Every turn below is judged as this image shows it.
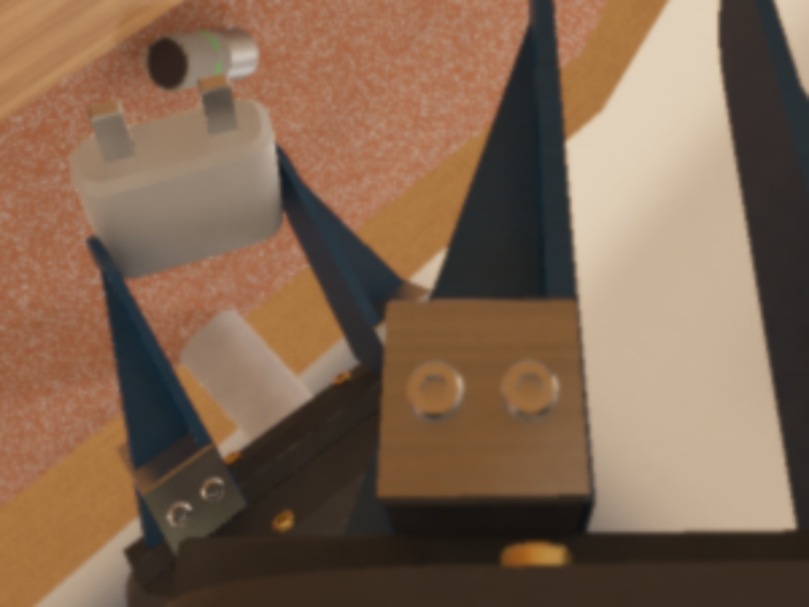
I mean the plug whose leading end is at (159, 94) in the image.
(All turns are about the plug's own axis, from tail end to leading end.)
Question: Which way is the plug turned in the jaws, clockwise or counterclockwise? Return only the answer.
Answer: clockwise

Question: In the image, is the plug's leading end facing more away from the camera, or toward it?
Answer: toward
